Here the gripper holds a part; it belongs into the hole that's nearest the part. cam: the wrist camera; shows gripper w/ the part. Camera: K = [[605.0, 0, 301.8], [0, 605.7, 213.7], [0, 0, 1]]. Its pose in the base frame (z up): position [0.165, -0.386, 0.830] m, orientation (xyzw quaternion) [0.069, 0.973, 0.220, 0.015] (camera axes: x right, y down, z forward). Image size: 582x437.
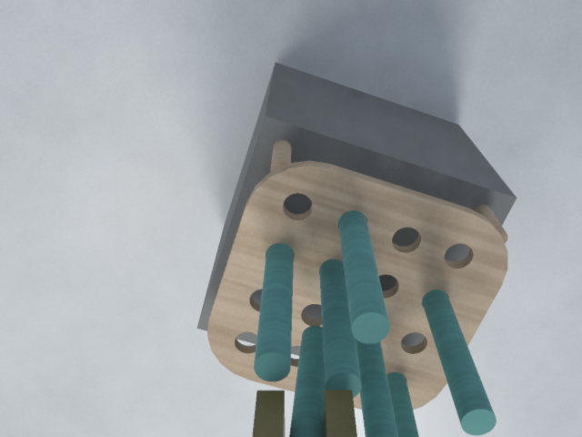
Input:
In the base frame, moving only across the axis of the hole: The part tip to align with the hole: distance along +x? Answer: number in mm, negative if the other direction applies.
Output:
0.0

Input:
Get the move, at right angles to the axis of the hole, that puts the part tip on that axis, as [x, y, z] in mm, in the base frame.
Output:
[0.0, 0.0, 0.0]

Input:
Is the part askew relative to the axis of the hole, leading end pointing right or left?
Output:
Right

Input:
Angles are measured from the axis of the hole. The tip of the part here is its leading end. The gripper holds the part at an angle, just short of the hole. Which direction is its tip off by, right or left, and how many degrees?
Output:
Right, 3.2 degrees

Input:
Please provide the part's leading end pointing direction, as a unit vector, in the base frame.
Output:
[-0.04, 0.15, -0.99]

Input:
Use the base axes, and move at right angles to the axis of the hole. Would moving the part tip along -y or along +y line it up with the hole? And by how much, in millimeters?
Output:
0.0 mm

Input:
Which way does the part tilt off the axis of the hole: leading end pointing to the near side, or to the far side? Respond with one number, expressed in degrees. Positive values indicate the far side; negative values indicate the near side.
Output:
8.1

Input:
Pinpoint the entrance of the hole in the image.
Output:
(314, 315)

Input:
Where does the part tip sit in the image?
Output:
(315, 337)

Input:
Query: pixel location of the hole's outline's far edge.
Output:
(315, 326)

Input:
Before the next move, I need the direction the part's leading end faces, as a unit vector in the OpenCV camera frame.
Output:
[0.06, -0.30, 0.95]

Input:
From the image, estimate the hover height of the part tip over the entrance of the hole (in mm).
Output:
10.1 mm

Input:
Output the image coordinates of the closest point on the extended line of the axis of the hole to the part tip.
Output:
(315, 337)

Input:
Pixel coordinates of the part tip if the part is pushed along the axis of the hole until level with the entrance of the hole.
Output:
(314, 315)

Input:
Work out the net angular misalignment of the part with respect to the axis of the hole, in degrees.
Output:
8.7 deg
